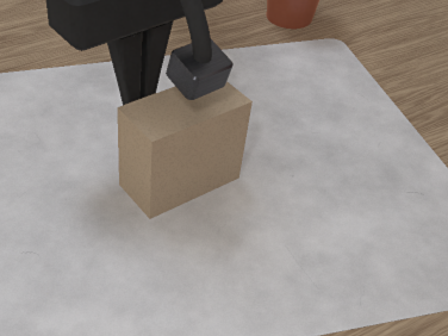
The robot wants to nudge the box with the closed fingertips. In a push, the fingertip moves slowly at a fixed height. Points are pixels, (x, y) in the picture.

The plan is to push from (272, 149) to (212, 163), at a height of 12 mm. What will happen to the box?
It slides along with almost no turn.
